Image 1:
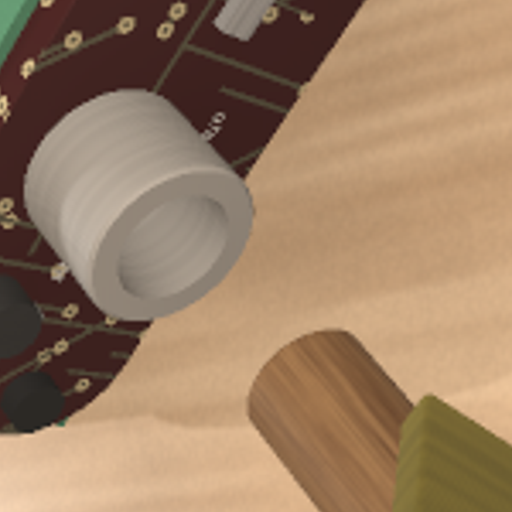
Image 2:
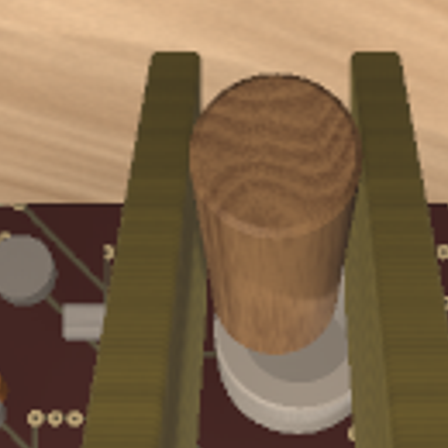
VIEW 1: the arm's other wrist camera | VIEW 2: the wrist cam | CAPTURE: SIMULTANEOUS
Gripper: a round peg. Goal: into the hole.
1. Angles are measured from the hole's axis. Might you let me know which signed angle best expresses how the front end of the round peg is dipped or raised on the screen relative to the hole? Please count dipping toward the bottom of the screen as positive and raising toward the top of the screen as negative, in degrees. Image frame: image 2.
-2°
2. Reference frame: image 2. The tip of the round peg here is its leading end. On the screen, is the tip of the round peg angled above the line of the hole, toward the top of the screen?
Yes
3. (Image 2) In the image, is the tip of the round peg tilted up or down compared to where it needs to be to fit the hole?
up
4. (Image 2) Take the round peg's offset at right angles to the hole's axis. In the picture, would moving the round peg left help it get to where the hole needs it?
No
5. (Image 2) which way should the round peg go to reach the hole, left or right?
right
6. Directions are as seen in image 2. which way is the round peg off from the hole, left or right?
left
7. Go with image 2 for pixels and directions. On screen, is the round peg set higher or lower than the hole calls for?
lower
